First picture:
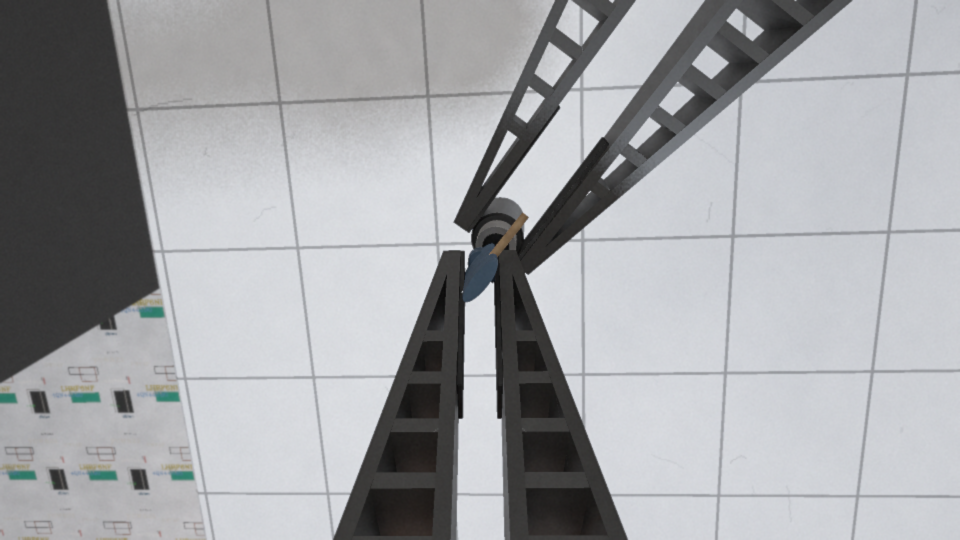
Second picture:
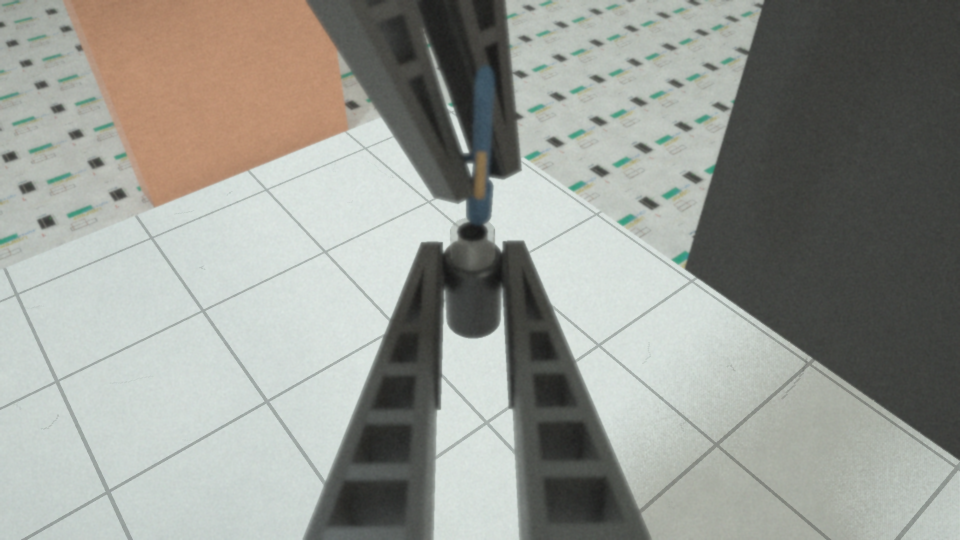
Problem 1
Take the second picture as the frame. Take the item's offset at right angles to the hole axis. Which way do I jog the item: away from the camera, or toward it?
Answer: toward
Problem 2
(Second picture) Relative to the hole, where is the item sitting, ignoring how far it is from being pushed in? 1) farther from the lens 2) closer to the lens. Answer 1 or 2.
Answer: 1
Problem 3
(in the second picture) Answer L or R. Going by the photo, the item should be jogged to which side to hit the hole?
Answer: L
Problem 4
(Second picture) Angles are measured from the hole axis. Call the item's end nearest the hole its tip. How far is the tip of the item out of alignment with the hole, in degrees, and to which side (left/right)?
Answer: 2 degrees, left
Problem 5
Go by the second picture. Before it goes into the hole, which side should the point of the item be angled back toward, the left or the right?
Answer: It should be angled back toward the right.
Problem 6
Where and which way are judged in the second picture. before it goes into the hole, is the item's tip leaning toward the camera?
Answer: no
